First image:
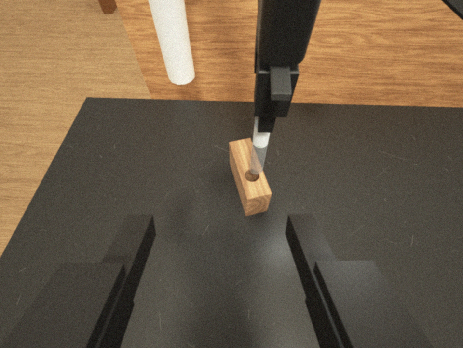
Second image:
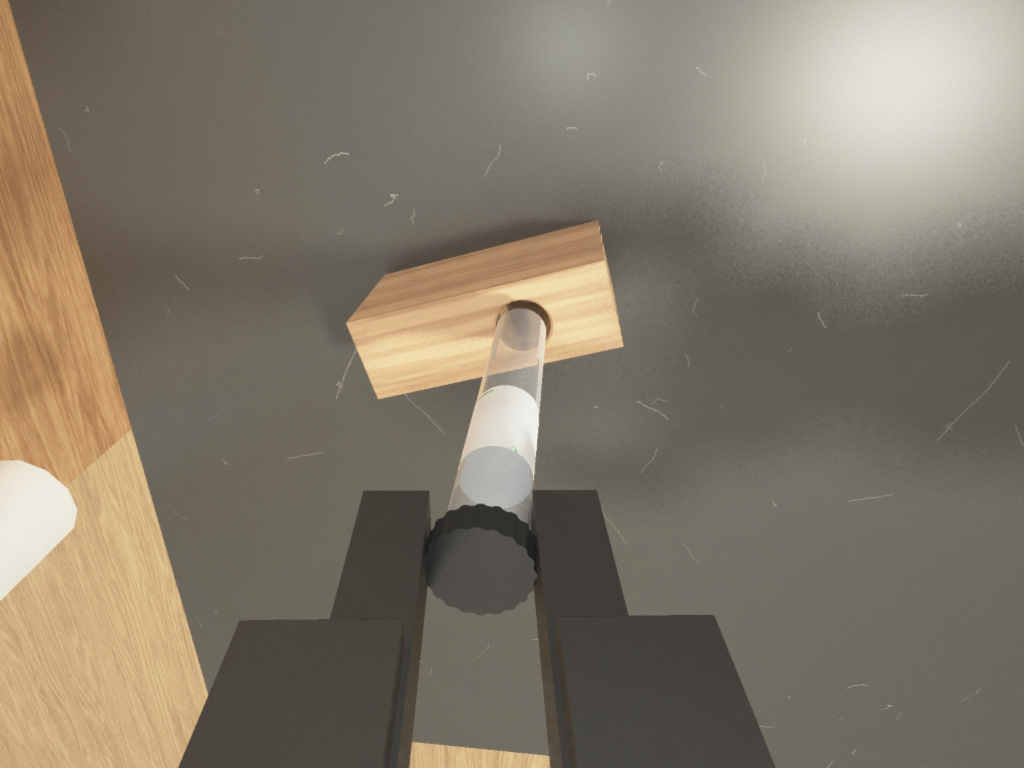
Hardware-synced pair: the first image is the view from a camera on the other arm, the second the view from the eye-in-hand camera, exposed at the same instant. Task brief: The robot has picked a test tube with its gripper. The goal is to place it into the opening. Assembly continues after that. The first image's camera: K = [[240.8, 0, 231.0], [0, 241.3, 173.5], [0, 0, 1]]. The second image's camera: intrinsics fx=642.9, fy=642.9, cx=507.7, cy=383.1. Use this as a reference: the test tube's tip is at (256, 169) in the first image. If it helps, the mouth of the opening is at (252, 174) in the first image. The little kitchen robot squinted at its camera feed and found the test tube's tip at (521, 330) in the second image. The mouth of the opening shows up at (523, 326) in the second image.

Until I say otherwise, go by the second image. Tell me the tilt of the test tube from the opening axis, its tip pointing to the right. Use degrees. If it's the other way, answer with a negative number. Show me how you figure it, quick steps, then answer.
Tip at (521, 330)
50 mm back along its center line: (508, 401)
If it were straight, that would be at (508, 402)
The difference has a component of 0.3 px to the left
At about 3.66 px/mm, that's 0.3 / 3.66 = 0.1 mm
Its tail end leans asin(0.1 / 50) = 0° that way
Answer: 0
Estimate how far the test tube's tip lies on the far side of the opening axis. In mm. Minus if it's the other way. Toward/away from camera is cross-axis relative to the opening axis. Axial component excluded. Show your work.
The second image: tip at (521, 330), opening at (523, 326)
The first image: tip at (256, 169), opening at (252, 174)
Let g be the gap along the axis, d the offset away from the second image's camera, and s the offset to the right in the second image
s ≈ -0.5 mm
In the second image it looks 1.4 mm out along the axis: 0.39 g + 0.92 d = 1.4
In the first image it looks 7.7 mm out along the axis: 0.52 g + 0.02 d - 0.85 s = 7.7
Solving: g = 14.2 mm, d = -4.5 mm
Answer: -4.5
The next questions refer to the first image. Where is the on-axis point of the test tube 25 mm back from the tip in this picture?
(257, 158)
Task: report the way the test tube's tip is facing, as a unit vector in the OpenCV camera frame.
[0.00, 0.52, 0.85]
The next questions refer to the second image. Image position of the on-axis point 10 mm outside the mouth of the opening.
(521, 337)
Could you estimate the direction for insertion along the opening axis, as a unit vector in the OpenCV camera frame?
[0.08, -0.47, 0.88]
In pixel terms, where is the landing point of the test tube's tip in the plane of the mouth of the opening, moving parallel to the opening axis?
(523, 315)
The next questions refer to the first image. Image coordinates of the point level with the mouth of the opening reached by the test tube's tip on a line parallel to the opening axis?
(255, 175)
